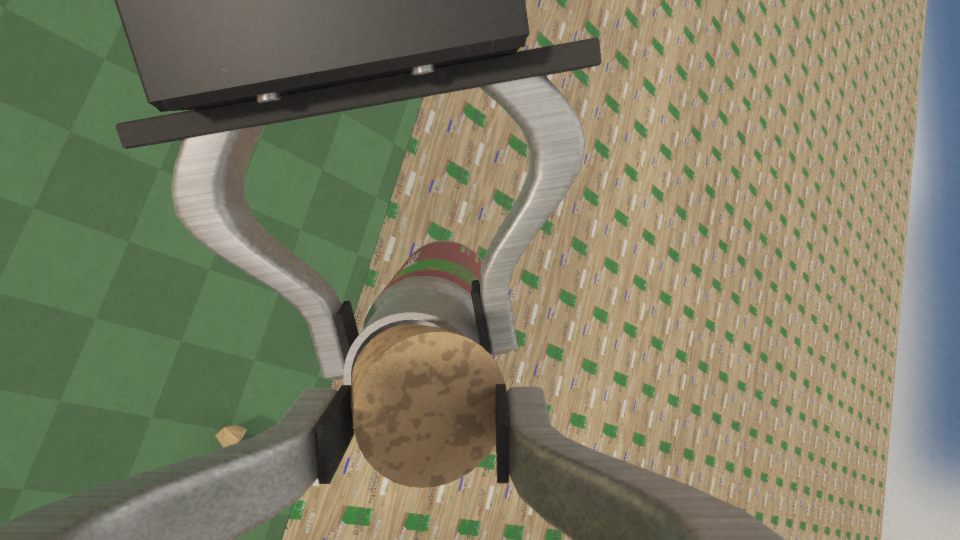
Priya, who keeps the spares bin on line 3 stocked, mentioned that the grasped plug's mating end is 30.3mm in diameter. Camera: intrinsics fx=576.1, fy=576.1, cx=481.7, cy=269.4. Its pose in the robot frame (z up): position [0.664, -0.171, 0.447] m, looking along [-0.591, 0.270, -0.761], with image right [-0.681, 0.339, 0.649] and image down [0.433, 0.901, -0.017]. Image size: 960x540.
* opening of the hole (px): (412, 379)
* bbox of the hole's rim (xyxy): [351, 319, 474, 436]
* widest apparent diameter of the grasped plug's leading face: 116 px
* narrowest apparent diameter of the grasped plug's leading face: 106 px
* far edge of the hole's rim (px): (393, 433)
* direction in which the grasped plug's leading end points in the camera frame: [-0.33, -0.08, 0.94]
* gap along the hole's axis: 0.67 cm
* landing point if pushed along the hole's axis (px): (412, 369)
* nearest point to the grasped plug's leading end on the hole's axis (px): (409, 389)

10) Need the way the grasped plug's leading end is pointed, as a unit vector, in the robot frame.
[-0.36, 0.06, -0.93]

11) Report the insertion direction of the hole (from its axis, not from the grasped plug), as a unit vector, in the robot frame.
[-0.67, 0.09, -0.73]

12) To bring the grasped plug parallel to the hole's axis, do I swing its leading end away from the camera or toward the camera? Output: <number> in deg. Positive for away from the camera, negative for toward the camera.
-13

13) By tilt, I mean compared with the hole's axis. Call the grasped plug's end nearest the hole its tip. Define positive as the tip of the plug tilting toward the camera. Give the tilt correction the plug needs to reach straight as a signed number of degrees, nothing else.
13

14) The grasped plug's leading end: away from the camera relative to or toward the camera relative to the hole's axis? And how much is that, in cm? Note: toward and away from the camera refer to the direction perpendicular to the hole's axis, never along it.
0.24 cm toward

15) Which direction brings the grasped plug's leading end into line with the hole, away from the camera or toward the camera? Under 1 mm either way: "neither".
away

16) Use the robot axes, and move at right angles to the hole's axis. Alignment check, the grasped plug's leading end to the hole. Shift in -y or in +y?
+y

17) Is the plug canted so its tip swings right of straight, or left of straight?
Left

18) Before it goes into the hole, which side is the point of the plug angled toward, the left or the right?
It's angled toward the left.
